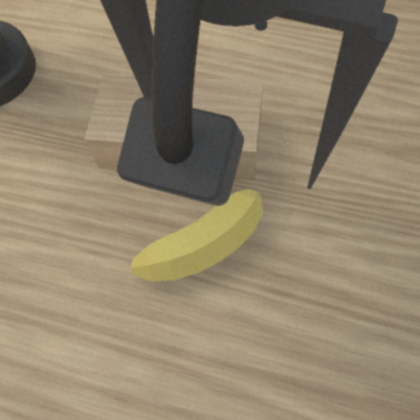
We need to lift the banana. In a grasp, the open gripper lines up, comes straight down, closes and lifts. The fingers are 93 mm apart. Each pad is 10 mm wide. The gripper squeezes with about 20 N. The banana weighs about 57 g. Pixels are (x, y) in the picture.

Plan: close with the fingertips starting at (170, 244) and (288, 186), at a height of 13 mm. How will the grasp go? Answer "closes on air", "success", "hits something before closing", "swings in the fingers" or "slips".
hits something before closing
